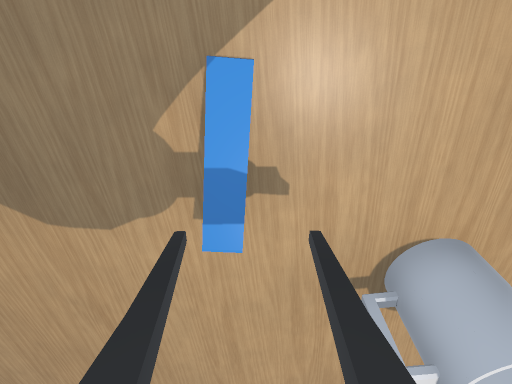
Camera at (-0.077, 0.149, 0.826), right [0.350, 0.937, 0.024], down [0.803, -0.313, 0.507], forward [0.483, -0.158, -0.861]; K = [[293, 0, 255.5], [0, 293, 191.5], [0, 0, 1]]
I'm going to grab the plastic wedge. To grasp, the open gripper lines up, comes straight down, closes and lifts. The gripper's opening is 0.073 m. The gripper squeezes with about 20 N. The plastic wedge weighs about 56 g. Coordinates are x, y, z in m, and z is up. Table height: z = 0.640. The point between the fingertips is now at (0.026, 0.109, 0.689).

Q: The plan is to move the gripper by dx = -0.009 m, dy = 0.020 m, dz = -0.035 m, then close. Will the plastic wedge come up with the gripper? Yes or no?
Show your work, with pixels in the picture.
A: Open fingertips: (216, 183) and (324, 183)
Their height above the table: 0.014 m
Way in: a finger hits the plastic wedge at (207, 196).
Answer: No

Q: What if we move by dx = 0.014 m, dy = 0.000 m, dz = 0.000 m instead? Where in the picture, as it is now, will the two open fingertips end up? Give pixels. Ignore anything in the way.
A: (196, 252) and (314, 251)
